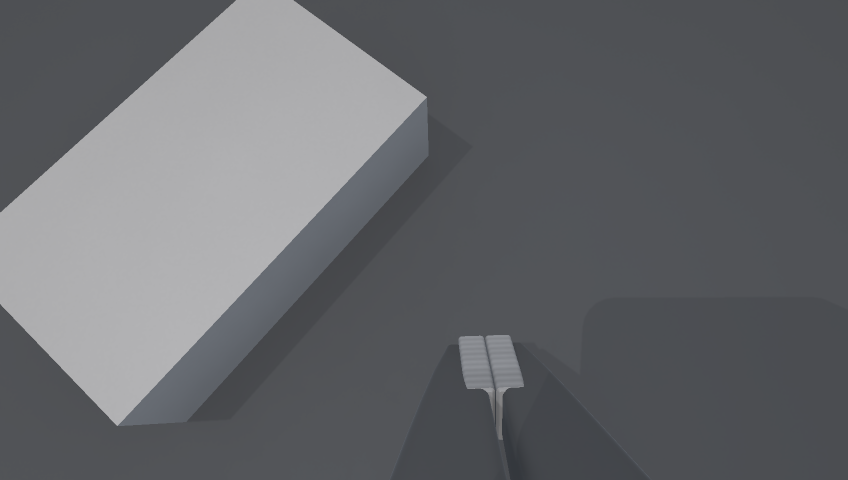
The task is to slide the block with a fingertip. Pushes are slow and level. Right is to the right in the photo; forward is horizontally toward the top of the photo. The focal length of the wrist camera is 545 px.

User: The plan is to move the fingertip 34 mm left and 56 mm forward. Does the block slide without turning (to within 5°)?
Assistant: No.

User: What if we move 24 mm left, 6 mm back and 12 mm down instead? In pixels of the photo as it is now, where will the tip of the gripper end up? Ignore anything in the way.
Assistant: (372, 389)
